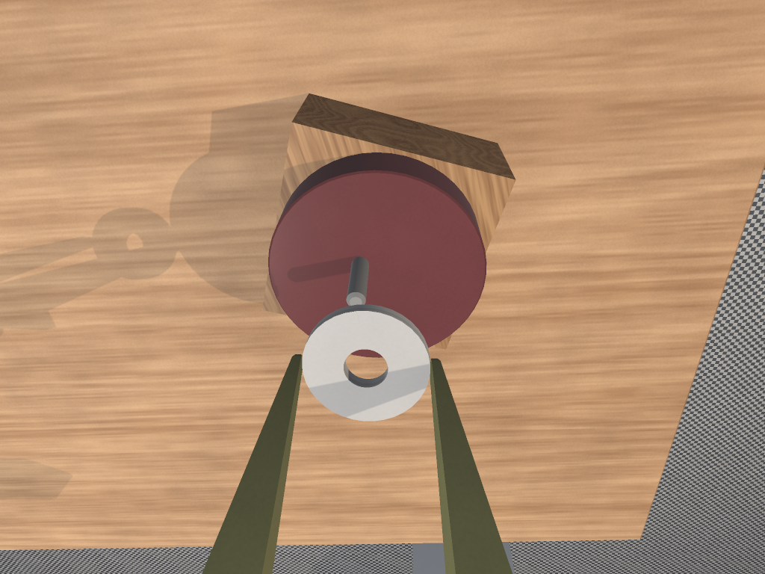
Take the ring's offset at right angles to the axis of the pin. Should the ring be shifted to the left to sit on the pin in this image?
Yes

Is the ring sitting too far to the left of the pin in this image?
No

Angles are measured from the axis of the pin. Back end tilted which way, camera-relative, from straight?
Toward the camera.

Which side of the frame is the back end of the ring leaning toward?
Left

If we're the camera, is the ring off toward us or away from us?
toward us
